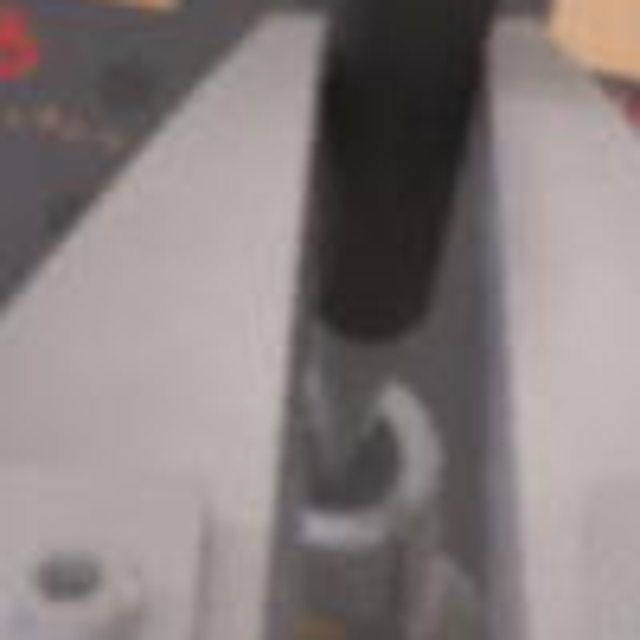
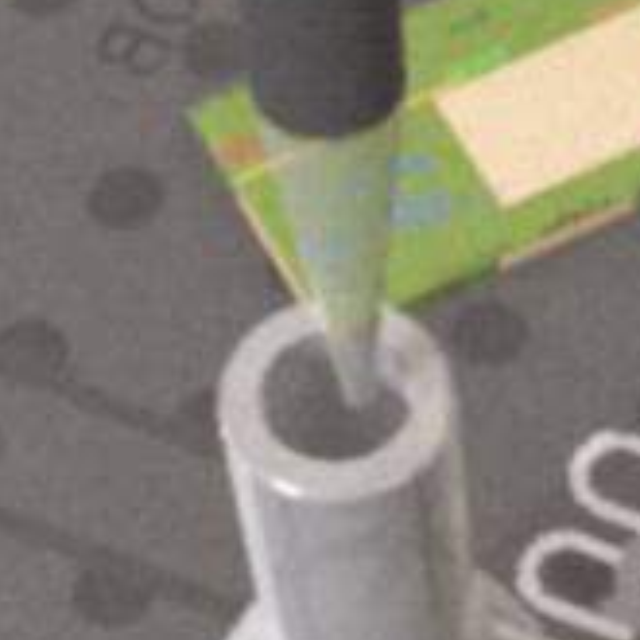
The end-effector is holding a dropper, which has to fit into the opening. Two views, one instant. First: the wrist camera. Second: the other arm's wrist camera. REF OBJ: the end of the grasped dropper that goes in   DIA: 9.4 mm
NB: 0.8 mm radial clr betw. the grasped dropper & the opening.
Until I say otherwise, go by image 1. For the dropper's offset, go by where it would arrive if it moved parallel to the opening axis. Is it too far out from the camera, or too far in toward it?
Too far in toward the camera, 2 mm.

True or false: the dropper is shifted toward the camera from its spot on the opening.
True

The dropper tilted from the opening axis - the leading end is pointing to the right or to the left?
left

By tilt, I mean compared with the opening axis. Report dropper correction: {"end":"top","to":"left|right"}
{"end":"top","to":"left"}
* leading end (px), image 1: (335, 471)
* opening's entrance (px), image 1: (338, 454)
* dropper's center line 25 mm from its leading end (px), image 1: (360, 323)
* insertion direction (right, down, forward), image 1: [-0.02, 0.58, 0.82]
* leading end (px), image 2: (359, 397)
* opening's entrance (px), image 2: (336, 394)
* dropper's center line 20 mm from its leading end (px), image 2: (340, 203)
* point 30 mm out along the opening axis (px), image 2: (294, 123)
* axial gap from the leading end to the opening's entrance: 0 mm
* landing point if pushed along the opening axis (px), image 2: (360, 401)
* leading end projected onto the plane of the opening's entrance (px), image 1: (335, 473)
